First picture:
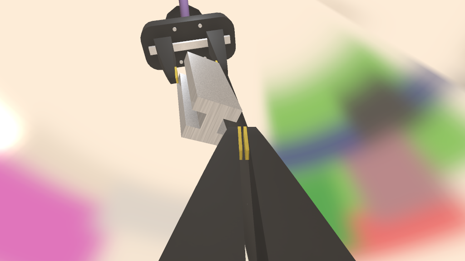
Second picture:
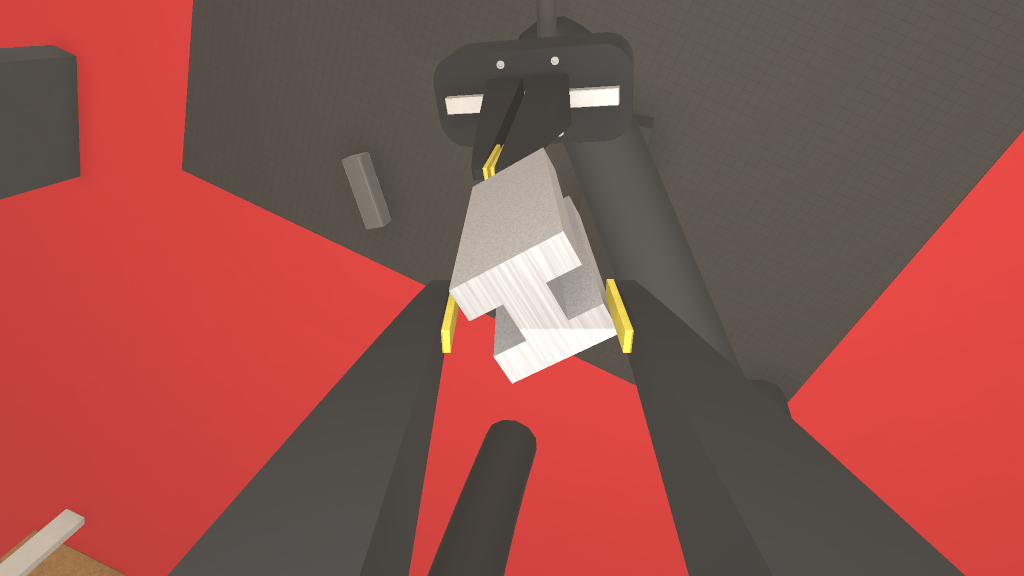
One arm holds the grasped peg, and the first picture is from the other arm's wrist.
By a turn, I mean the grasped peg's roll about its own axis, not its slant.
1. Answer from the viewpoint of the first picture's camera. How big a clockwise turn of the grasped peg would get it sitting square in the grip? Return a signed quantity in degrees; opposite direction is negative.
-29.5
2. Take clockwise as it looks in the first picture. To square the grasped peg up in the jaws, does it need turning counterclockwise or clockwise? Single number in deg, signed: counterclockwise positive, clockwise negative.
29.5
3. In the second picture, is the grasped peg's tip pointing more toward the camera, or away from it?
away
